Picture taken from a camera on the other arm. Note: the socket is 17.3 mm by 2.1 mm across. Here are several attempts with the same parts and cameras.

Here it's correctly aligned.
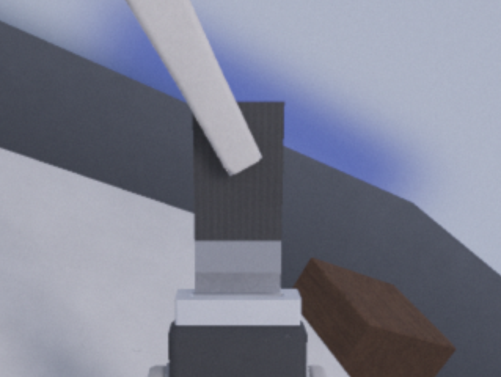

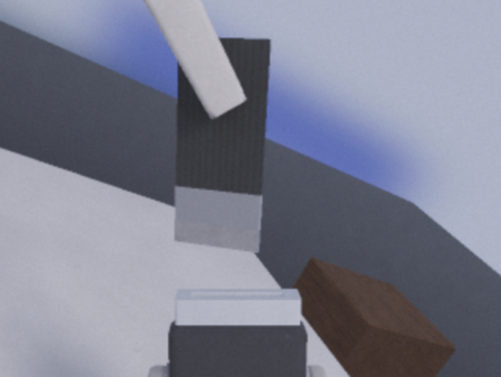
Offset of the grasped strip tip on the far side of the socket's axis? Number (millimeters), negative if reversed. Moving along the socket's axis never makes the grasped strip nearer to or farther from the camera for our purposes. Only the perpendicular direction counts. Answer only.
-4.9
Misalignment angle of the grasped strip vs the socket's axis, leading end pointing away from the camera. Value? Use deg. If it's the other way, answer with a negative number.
3.2
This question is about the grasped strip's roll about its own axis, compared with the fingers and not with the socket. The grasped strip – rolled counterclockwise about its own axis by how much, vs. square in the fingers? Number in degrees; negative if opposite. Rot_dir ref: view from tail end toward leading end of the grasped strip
-22.9
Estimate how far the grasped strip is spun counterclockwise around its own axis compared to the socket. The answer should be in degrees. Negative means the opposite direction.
-23.0
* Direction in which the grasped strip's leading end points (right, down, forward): [-0.04, 0.93, 0.37]
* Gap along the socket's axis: 10.2 mm

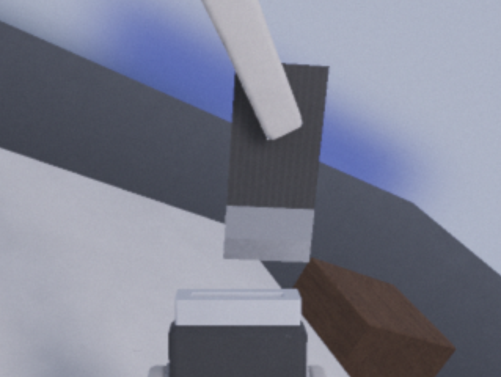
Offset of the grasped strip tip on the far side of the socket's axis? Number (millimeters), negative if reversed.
0.5
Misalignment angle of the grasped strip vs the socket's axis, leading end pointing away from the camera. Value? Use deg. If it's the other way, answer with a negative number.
3.4
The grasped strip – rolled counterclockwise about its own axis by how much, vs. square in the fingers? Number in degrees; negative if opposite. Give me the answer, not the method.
5.2
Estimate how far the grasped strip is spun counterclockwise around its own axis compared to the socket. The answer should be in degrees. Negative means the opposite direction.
5.2
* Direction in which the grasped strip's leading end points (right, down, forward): [-0.06, 0.93, 0.37]
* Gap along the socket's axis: 6.6 mm

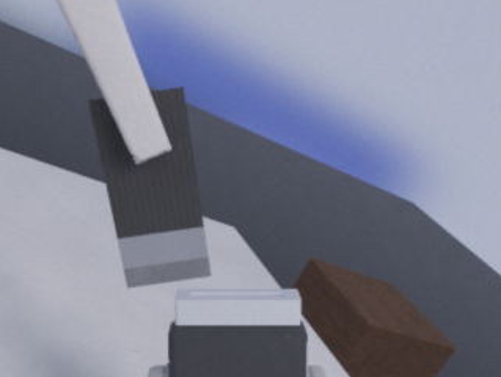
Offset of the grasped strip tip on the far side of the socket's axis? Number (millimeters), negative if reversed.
1.6
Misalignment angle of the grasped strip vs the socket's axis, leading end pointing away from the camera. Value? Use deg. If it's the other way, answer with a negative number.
9.8
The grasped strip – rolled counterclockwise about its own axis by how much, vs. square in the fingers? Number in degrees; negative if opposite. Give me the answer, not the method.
-2.1
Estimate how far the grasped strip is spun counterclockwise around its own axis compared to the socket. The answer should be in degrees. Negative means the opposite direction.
2.7
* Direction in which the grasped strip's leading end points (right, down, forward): [0.13, 0.87, 0.47]
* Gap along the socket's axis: 2.3 mm

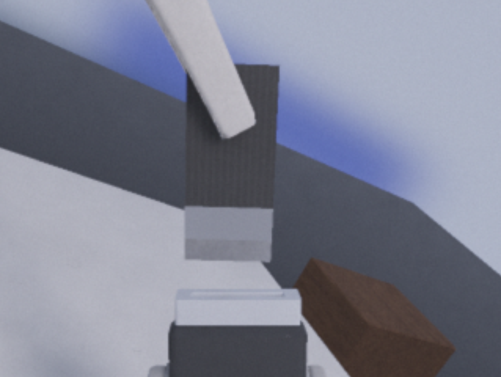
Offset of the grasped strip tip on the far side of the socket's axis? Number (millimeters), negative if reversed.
0.2
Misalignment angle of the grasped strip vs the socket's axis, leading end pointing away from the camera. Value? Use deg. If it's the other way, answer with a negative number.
-0.1
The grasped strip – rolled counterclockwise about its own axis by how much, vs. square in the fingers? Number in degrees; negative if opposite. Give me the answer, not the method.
-4.6
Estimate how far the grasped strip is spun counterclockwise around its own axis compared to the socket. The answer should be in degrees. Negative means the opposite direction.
1.3
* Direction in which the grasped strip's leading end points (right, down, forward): [-0.03, 0.95, 0.31]
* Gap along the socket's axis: 6.5 mm

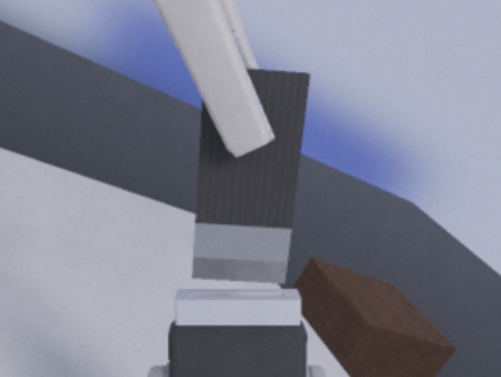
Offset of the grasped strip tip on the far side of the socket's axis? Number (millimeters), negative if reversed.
-11.1
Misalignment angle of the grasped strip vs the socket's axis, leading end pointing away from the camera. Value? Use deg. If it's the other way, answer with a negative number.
9.5
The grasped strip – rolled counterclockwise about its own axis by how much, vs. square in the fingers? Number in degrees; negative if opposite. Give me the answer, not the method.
15.9
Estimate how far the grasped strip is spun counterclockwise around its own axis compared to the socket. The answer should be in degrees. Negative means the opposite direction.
2.5
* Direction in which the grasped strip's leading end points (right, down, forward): [-0.08, 0.88, 0.46]
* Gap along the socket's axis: 5.3 mm
